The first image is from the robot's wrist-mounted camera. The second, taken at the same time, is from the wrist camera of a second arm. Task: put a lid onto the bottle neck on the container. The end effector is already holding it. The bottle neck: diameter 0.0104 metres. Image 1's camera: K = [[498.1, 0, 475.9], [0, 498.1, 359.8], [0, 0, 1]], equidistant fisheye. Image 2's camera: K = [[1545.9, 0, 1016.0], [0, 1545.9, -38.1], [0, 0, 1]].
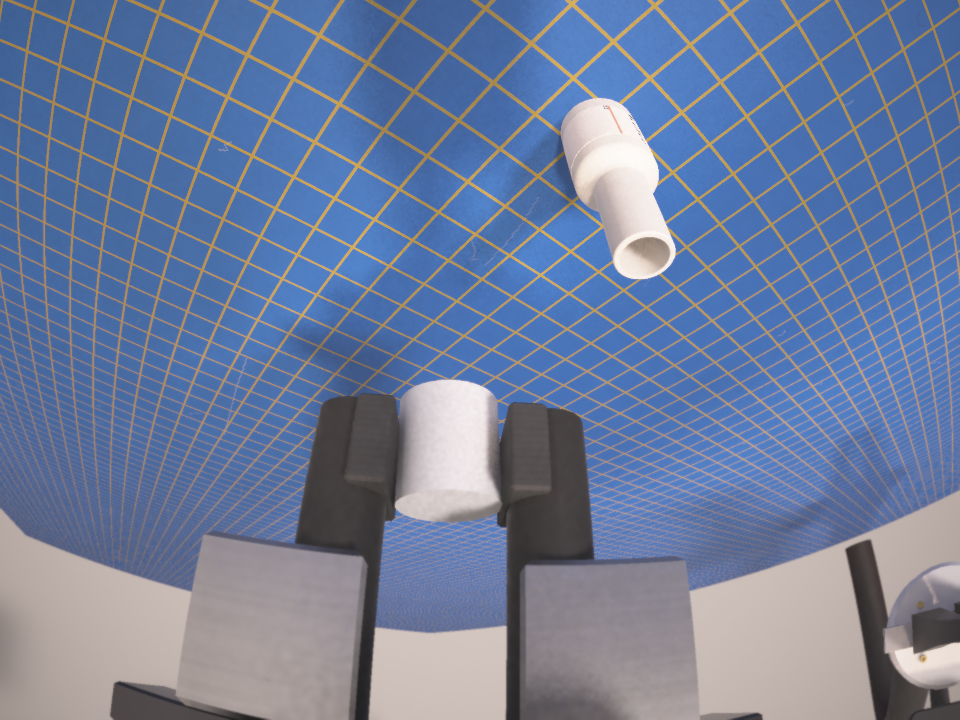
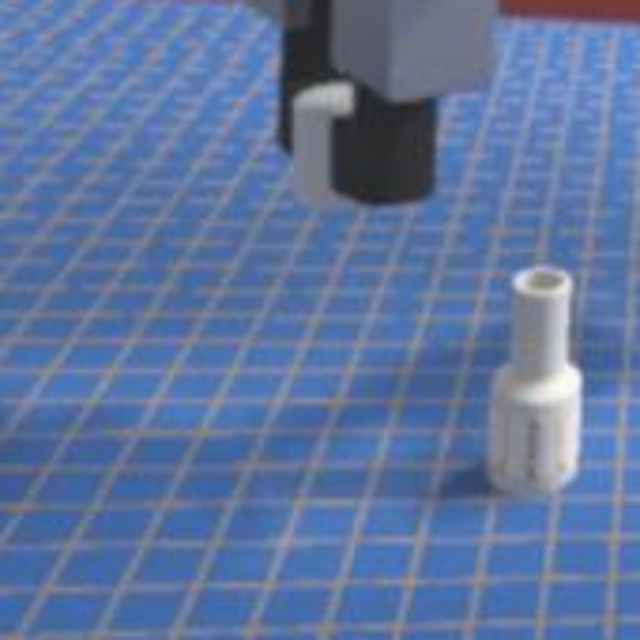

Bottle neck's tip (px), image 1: [644, 257]
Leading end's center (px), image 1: [448, 404]
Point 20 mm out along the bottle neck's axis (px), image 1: [676, 359]
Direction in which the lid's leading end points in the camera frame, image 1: [-0.03, -0.82, 0.57]
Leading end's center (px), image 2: [343, 191]
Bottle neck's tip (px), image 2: [542, 281]
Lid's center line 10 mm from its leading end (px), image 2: [343, 144]
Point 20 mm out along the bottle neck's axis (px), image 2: [547, 185]
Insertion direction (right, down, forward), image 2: [-0.13, 0.96, 0.26]
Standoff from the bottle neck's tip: 13 mm
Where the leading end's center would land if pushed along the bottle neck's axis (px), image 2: [342, 252]
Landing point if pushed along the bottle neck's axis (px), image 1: [450, 345]
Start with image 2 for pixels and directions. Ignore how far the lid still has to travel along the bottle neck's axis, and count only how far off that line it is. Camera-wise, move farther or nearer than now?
Nearer
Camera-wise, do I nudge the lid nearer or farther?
nearer
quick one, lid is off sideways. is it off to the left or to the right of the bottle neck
to the left
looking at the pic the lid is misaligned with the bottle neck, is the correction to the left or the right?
to the right
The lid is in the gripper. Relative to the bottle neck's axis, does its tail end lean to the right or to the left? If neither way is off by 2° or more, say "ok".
ok
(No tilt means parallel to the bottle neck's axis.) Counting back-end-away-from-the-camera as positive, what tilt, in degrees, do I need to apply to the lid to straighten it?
1.9 degrees
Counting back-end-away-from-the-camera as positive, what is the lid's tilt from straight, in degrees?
-1.9 degrees
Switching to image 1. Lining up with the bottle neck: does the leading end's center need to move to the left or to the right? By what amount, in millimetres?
35 mm right
